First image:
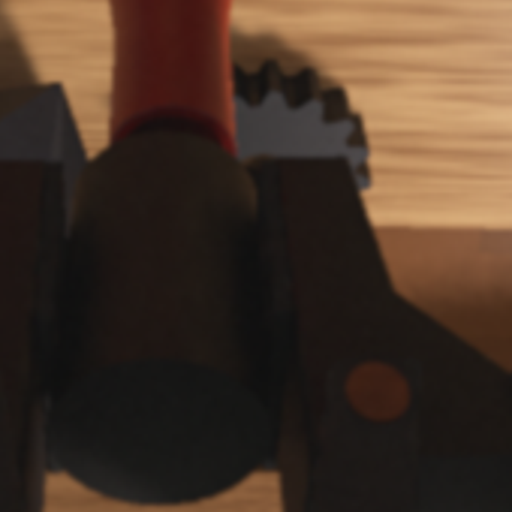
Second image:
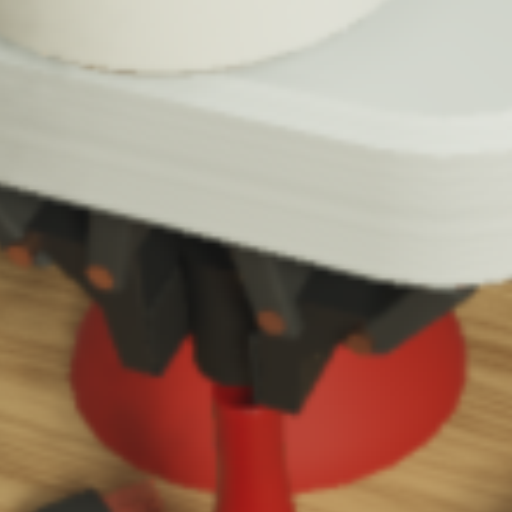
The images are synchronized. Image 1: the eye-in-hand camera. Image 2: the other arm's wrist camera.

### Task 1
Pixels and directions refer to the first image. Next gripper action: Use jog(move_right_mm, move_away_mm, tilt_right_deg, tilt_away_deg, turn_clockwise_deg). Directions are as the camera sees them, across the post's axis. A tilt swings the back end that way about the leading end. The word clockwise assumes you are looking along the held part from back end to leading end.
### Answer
jog(0.7, 0.7, 1, 0, 0)
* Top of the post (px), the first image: (171, 156)
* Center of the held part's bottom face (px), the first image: (164, 199)
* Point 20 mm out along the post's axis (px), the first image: (173, 316)
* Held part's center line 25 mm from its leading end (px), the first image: (159, 429)
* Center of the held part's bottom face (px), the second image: (242, 356)
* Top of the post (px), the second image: (246, 388)
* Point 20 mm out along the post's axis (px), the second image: (241, 300)
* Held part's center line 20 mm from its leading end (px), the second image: (235, 265)
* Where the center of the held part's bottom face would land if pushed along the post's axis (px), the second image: (244, 385)
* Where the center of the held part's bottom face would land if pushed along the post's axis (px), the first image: (164, 151)
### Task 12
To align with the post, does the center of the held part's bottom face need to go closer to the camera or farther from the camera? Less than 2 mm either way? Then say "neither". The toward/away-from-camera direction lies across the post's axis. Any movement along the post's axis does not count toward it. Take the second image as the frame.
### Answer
neither
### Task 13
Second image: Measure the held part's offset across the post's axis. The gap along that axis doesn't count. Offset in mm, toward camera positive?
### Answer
-0.9 mm
